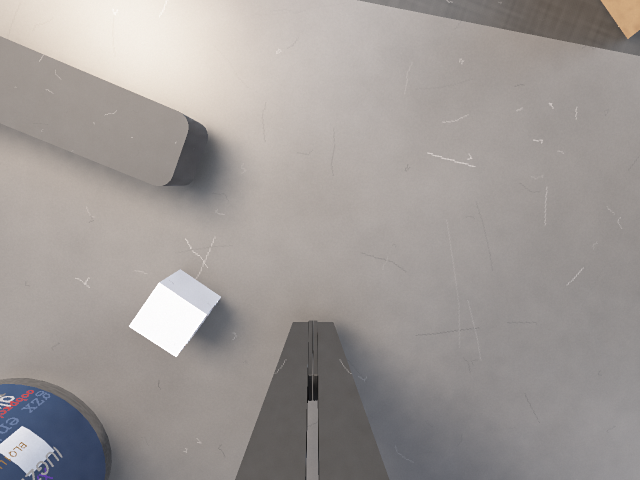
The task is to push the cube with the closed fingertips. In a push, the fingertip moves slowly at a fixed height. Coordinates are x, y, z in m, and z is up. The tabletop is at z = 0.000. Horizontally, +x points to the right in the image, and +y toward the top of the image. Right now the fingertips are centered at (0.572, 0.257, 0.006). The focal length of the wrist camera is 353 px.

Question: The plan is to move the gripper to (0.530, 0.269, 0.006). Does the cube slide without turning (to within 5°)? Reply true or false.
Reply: false
